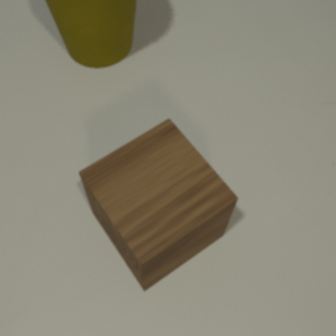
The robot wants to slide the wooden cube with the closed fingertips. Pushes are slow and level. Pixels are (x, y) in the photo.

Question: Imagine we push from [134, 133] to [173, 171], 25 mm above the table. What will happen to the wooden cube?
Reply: It slides, and turns clockwise by about 25° (seen from above).
